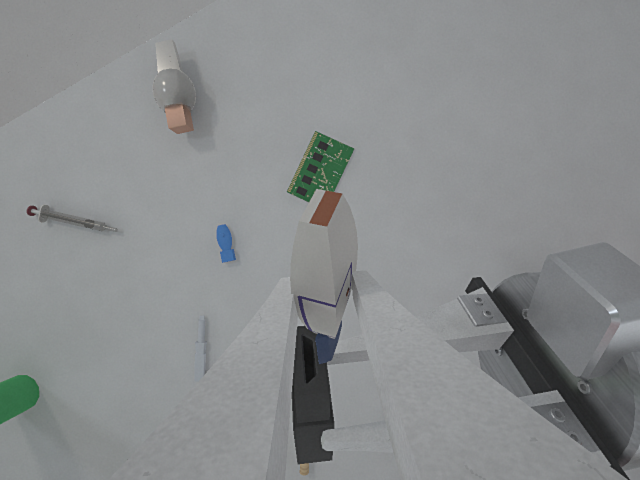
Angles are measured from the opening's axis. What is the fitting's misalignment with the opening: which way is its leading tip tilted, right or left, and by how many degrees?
Right, 3 degrees

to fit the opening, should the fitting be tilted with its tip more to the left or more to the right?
left

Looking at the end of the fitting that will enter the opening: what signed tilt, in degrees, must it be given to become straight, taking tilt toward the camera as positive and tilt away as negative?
6°

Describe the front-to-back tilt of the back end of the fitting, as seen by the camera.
Leaning toward the camera

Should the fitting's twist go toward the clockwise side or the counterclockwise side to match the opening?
counterclockwise

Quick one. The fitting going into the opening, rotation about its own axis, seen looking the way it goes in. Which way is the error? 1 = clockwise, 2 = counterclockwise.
1

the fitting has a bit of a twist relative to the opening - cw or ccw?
cw

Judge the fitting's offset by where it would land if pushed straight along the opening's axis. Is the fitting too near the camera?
No

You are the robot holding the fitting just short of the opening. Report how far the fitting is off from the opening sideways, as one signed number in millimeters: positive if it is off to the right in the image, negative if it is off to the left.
+7.6 mm

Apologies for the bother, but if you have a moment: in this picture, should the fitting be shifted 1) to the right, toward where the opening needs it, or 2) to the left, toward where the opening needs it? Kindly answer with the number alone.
2

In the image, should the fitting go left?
Yes
